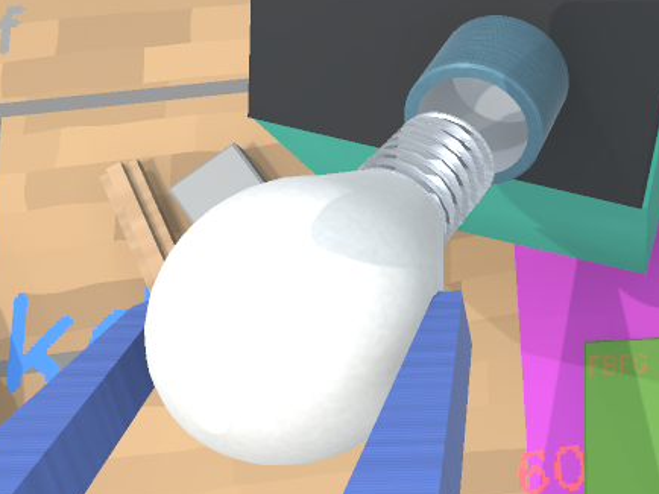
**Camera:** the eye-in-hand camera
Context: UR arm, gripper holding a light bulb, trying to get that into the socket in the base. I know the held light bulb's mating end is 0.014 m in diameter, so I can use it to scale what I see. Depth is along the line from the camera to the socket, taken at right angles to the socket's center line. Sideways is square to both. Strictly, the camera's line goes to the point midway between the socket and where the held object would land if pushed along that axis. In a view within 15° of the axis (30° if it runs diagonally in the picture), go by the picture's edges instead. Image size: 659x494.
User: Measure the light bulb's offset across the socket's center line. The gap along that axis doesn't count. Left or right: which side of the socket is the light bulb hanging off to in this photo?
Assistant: left
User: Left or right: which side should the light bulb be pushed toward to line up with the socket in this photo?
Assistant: right
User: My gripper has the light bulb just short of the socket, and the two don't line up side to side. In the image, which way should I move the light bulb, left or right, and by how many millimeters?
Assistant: Right, 1 mm
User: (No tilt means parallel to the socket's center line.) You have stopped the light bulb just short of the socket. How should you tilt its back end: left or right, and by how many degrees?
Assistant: Right, 8°
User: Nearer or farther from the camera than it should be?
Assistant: nearer
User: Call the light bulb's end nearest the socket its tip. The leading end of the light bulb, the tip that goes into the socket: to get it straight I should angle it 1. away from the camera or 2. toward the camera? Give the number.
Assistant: 1
